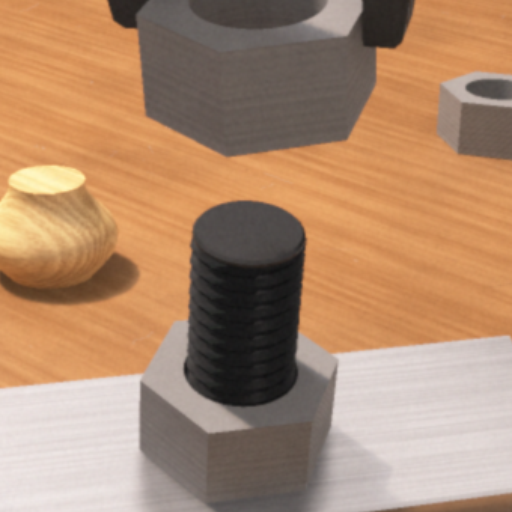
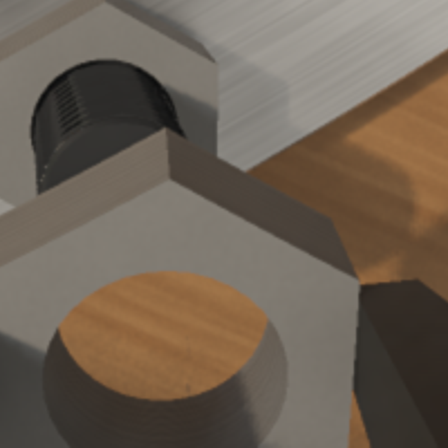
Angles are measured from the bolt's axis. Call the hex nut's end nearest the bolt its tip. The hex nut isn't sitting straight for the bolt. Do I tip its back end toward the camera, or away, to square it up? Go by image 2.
Away

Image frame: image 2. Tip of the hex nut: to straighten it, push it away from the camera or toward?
Toward

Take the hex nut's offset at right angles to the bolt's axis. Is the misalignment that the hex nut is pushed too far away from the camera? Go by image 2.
Yes

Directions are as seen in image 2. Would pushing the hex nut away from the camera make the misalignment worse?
Yes

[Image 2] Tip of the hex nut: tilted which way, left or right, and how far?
5° to the right

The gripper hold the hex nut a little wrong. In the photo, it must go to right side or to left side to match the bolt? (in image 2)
Left side
